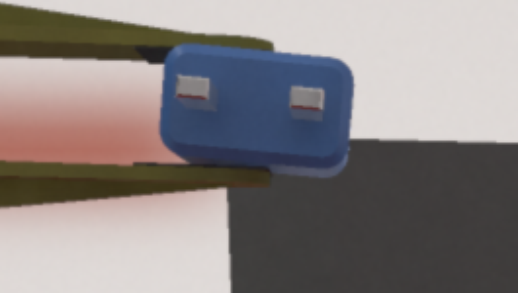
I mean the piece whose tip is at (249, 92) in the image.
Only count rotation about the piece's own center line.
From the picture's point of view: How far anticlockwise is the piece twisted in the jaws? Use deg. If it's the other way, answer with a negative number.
-3.6

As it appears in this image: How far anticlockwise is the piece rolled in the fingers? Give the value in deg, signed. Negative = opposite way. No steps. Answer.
-3.6
